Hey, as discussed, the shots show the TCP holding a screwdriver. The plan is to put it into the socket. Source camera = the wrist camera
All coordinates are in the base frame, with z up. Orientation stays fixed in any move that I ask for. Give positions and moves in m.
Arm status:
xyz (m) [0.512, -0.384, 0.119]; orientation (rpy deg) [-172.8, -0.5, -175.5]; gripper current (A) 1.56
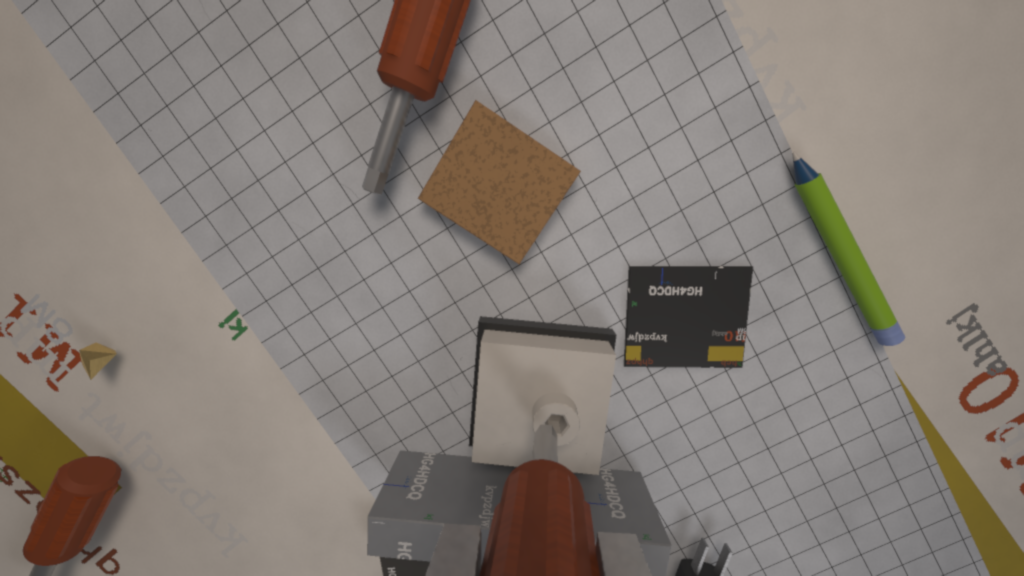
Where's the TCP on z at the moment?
0.119 m
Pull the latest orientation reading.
[-172.8, -0.5, -175.5]
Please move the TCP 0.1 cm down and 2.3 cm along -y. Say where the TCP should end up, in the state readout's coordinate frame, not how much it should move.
[0.512, -0.407, 0.118]
